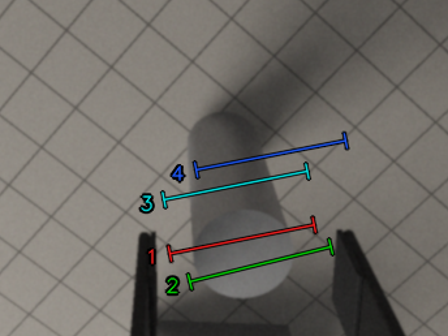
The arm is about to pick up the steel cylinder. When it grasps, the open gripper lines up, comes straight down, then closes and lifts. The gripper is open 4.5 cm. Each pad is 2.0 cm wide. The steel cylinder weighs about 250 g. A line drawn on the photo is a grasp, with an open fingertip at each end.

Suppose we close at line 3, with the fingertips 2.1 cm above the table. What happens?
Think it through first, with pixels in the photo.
Open fingertips: (164, 199) and (307, 171)
Way in: clear.
The fingers overlap it by 4.9 cm from their tips.
Width at the pads: 2.3 cm
Once gripped, the pads press on it head-on.
Weight: about 250 g
Center of mass: (231, 191), 0.5 cm horizontally from the middle of where it's gripped
The pads can hold that.
Answer: It's held firmly, and lifts cleanly.
